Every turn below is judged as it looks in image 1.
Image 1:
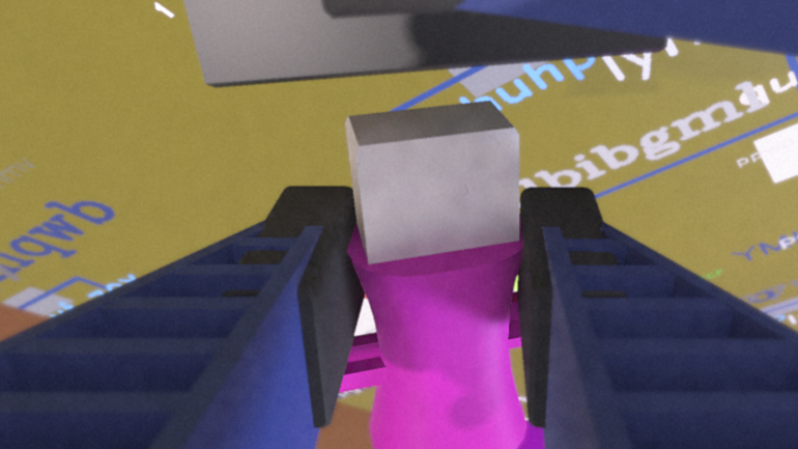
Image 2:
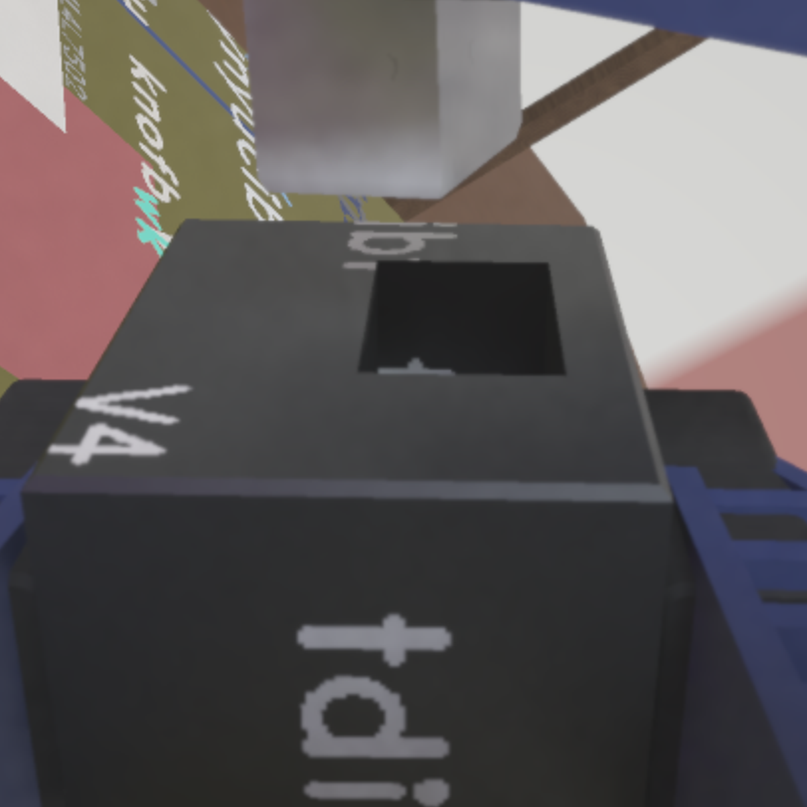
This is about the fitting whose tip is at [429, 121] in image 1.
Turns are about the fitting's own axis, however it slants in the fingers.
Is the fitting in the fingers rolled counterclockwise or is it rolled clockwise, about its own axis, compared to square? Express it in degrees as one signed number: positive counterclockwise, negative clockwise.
15
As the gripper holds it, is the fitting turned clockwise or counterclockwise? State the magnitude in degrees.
15° counterclockwise
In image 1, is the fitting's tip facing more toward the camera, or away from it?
Toward
